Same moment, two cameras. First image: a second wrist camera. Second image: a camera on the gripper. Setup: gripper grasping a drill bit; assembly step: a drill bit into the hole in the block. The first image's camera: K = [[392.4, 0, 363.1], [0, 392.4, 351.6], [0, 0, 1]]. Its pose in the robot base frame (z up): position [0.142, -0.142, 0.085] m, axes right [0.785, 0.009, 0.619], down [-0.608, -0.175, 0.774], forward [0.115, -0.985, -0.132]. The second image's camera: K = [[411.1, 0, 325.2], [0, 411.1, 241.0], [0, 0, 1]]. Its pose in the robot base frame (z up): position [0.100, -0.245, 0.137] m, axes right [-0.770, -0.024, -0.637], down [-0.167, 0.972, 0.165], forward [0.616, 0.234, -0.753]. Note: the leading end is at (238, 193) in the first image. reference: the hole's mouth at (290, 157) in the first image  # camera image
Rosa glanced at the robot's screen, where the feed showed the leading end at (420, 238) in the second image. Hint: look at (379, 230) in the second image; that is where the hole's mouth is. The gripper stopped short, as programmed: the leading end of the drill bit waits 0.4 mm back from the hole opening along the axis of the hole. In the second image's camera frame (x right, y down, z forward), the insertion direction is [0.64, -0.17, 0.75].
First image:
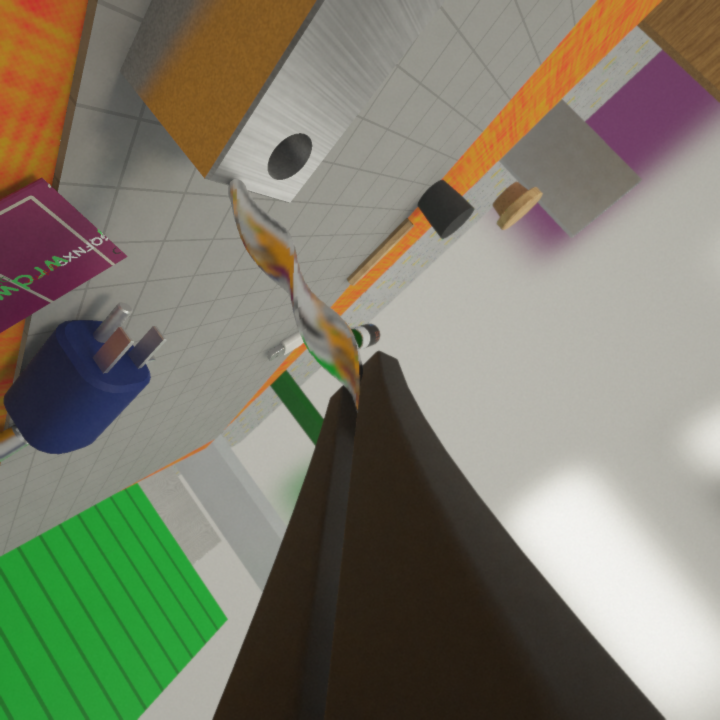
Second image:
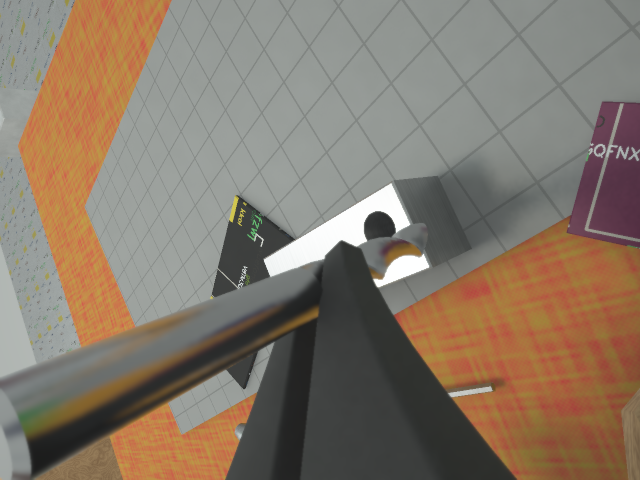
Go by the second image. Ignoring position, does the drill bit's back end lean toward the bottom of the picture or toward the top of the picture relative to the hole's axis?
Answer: Down
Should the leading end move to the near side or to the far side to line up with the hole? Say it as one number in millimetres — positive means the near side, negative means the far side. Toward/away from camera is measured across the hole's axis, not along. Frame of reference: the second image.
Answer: -12.6
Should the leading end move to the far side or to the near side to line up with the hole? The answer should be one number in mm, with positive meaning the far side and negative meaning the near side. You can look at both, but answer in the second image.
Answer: 12.6
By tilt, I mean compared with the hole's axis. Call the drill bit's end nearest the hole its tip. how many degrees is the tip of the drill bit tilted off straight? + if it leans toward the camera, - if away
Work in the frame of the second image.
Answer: -6°
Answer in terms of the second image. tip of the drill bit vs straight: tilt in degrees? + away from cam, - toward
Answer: +6°
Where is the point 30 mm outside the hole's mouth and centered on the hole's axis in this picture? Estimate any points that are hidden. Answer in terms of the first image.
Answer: (376, 259)
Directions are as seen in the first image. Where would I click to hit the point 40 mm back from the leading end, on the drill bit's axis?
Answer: (336, 350)
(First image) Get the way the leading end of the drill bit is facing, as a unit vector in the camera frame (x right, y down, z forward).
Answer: [-0.53, -0.84, 0.14]
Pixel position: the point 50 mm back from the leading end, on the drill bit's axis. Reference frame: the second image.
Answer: (321, 284)
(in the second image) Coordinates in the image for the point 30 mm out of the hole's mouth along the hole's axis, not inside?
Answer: (315, 247)
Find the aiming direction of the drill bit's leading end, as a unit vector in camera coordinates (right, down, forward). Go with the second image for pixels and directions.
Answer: [0.55, -0.18, 0.81]
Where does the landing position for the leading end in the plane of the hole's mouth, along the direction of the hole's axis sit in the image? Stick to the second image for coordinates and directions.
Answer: (420, 238)
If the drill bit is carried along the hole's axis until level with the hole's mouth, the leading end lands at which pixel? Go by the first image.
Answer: (237, 192)
